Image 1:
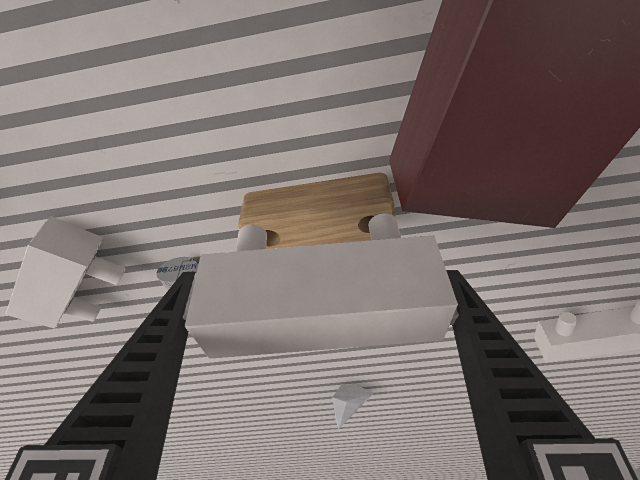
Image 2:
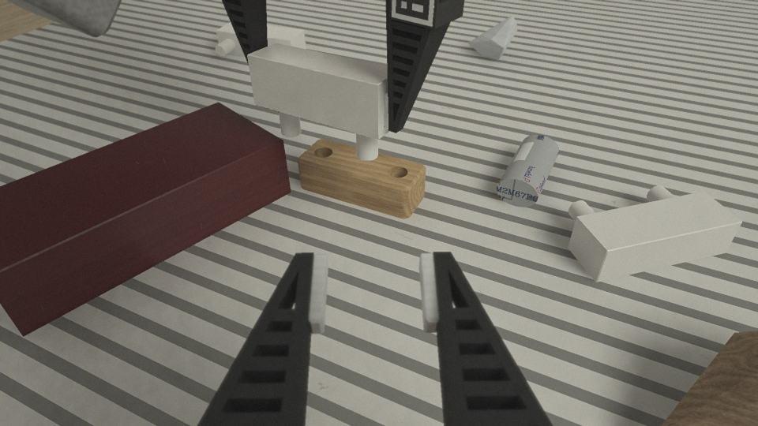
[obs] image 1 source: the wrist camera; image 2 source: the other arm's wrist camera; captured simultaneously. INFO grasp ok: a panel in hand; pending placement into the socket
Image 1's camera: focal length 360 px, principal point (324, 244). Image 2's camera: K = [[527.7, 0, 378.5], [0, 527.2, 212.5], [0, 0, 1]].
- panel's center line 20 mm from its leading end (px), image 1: (320, 279)
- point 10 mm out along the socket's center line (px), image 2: (358, 144)
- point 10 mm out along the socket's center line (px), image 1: (318, 249)
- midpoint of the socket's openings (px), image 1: (318, 231)
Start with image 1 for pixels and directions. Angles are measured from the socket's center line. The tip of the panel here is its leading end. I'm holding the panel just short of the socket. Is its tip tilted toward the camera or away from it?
Toward the camera.
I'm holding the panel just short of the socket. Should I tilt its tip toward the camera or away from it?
Away from the camera.
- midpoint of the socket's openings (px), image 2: (359, 161)
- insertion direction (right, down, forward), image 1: [-0.02, -0.72, 0.70]
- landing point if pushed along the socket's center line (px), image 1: (316, 187)
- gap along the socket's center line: 20.8 mm
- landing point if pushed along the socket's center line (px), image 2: (331, 183)
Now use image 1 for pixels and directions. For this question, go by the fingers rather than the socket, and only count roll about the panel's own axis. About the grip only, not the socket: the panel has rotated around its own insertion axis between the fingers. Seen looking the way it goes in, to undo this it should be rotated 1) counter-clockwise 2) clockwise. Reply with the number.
2
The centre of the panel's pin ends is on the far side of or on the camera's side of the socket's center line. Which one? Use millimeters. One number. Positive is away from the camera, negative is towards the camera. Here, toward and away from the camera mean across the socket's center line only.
-21.7
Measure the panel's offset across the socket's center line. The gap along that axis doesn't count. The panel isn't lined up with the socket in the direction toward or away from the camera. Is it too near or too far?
Too near
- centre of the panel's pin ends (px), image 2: (327, 144)
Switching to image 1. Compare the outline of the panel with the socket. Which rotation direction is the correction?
Counterclockwise
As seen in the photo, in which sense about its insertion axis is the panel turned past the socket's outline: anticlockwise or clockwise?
clockwise
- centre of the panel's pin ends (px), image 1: (317, 227)
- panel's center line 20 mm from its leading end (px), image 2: (324, 101)
